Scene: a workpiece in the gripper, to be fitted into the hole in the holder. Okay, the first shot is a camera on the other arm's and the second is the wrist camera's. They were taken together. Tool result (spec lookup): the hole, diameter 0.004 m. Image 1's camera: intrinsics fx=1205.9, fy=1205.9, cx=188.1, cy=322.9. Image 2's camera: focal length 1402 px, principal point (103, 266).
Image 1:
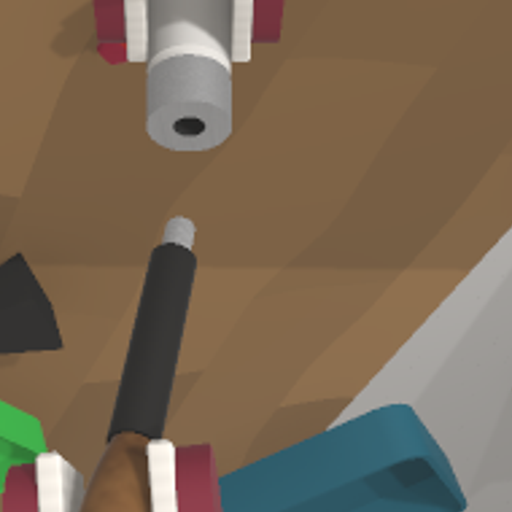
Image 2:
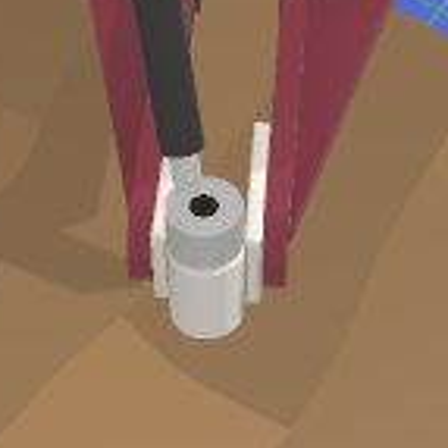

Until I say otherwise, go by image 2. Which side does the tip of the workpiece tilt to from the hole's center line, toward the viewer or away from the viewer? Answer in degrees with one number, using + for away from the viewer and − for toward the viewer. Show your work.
Tip at (188, 187)
20 mm back along its center line: (163, 39)
If it were straight, that would be at (183, 67)
The difference has a component of 35.7 px away from the viewer
At about 6.06 px/mm, that's 35.7 / 6.06 = 5.9 mm
Its tail end leans asin(5.9 / 20) = 17° that way, so its tip points toward the viewer
So: -17
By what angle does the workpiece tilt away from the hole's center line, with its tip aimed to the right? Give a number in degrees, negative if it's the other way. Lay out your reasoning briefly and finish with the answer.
Tip at (188, 187)
20 mm back along its center line: (163, 39)
If it were straight, that would be at (183, 67)
The difference has a component of 20.3 px to the left
At about 8.86 px/mm, that's 20.3 / 8.86 = 2.3 mm
Its tail end leans asin(2.3 / 20) = 7° that way, so its tip points to the right
So: 7
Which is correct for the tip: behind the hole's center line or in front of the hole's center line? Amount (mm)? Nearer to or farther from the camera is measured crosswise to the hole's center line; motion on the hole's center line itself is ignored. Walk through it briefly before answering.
Image 2: tip at (188, 187), hole at (203, 206)
Image 1: tip at (180, 227), hole at (189, 126)
Let g be the gap along the axis, d the offset away from image 2's camera, and s the offset to the right in image 2
s ≈ -1.8 mm
In image 2 it looks 2.3 mm out along the axis: 0.66 g + 0.75 d + 0.01 s = 2.3
In image 1 it looks 12.2 mm out along the axis: 0.81 g - 0.58 d - 0.06 s = 12.2
Solving: g = 10.5 mm, d = -6.2 mm
So: in front, 6.2 mm
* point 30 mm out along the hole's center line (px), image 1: (190, 348)
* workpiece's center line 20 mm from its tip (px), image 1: (154, 347)
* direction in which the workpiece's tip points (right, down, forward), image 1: [0.14, -0.72, 0.68]
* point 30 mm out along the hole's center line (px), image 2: (198, 33)
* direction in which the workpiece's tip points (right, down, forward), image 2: [0.18, 0.82, 0.54]
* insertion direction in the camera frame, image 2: [0.07, 0.63, 0.78]
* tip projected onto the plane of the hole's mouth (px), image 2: (190, 242)
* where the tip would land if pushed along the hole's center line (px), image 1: (180, 156)
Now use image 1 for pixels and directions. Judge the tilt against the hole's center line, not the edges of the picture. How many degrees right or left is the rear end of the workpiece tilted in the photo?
8° left.
